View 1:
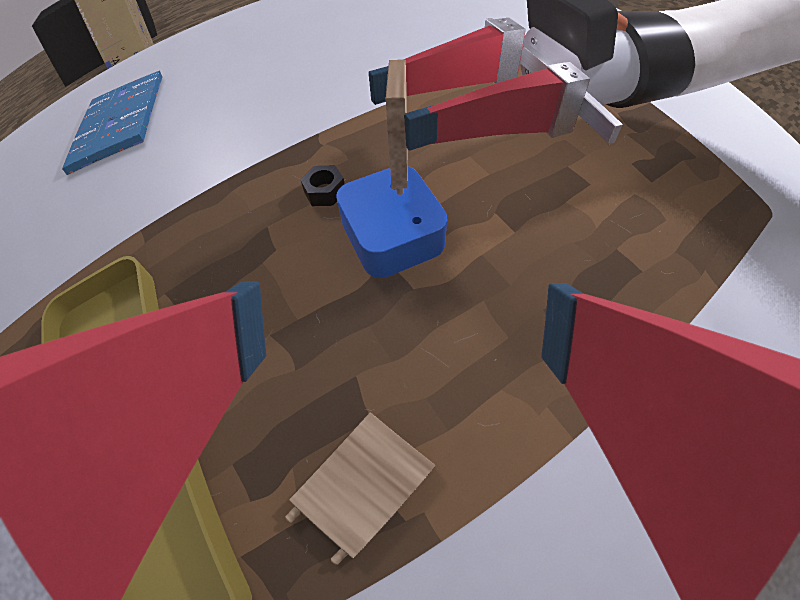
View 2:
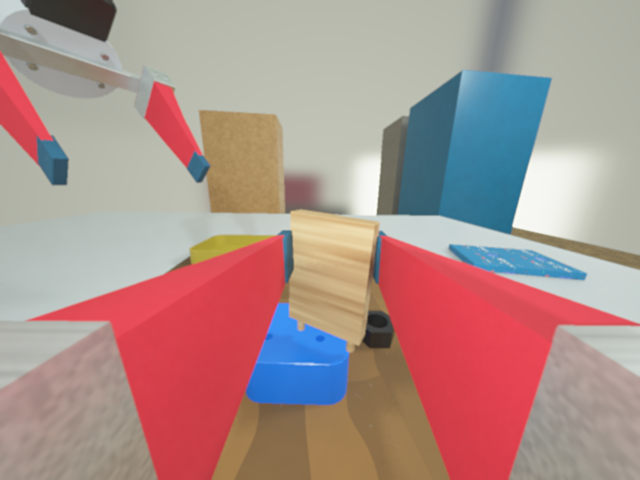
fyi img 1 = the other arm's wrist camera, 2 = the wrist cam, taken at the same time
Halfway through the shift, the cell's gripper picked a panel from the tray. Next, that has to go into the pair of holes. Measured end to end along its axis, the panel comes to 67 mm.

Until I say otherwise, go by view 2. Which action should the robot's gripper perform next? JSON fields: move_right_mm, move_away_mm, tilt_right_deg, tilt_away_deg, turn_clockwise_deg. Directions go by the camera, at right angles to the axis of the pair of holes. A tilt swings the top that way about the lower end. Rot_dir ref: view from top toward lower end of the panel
{"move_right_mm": -16.7, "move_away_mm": 7.1, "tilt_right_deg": -2, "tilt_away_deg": 1, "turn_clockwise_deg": -26}

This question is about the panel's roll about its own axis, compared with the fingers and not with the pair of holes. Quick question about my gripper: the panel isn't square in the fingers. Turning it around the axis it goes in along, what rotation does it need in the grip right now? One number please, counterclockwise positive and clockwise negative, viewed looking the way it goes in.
26°
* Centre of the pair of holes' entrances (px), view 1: (405, 202)
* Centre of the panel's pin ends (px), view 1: (400, 175)
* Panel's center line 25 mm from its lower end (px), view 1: (399, 142)
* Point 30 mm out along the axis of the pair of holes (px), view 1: (404, 164)
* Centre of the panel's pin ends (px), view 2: (324, 339)
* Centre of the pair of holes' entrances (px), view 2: (294, 337)
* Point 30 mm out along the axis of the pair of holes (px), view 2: (293, 290)
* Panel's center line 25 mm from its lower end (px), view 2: (327, 298)
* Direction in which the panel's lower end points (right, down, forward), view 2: [-0.07, 0.96, 0.28]
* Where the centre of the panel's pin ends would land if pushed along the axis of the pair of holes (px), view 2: (324, 345)
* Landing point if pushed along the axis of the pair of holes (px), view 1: (400, 180)
